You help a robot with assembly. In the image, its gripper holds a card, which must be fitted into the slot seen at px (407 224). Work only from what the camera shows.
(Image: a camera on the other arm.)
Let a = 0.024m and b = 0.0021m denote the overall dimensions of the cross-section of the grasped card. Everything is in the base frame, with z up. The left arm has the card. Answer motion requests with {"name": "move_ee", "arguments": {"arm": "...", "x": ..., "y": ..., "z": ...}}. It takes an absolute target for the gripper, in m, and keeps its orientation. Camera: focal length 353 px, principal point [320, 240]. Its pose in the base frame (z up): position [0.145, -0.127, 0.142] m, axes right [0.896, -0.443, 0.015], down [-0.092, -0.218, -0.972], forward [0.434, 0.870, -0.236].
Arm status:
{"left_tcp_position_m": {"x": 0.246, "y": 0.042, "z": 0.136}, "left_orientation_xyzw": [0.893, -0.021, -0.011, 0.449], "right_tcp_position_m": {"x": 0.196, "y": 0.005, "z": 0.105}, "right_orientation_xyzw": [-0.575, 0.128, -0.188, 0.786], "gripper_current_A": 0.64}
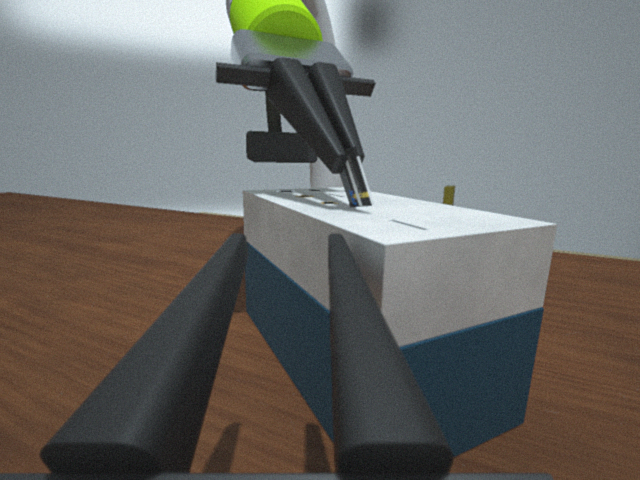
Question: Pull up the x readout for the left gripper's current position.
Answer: 0.246 m
